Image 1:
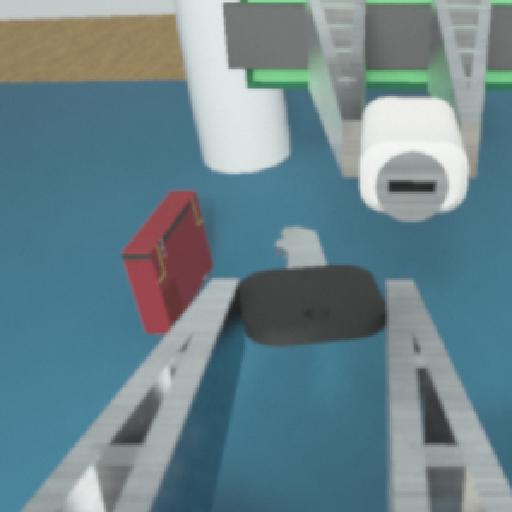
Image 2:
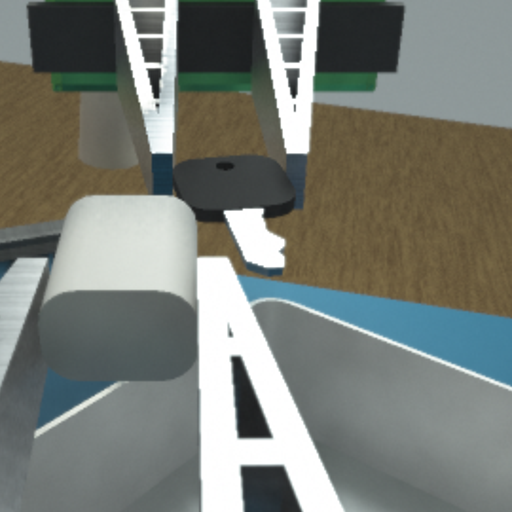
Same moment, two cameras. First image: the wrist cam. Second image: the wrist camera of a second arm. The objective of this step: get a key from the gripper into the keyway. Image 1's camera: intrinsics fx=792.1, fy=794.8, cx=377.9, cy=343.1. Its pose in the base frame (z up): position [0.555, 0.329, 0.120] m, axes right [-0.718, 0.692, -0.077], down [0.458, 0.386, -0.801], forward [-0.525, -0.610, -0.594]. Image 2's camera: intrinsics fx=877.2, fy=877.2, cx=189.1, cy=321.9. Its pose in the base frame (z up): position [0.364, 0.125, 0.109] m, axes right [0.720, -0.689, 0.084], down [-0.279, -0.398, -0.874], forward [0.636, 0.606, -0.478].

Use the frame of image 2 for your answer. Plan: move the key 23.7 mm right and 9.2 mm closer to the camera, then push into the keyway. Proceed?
No. That move goes the wrong way. Tilt the key's tail end 11° right and 4° farther from the camera, pivoting on its tip. Move the key 23.7 mm left and 9.2 mm closer to the camera. Then push it straight in.

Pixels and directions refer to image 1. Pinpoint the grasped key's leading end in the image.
(291, 231)

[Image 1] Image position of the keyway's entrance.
(411, 186)

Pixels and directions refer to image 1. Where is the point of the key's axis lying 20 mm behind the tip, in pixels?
(302, 272)

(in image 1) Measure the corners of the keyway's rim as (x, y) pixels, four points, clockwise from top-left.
(387, 180), (436, 180), (435, 193), (387, 193)

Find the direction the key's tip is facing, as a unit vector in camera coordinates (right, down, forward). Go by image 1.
[-0.20, -0.48, 0.86]

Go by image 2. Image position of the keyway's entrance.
(134, 238)

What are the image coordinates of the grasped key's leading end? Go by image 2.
(275, 271)

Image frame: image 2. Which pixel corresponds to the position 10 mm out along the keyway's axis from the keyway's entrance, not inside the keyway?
(137, 212)

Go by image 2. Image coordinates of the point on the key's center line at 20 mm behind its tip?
(247, 216)

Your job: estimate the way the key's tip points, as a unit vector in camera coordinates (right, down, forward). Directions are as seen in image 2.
[0.19, 0.58, -0.79]

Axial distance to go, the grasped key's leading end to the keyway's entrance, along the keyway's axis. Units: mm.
3.4 mm

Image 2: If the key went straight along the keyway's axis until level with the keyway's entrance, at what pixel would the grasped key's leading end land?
(277, 281)

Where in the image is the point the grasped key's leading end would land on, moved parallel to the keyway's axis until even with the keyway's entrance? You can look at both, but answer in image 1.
(292, 224)
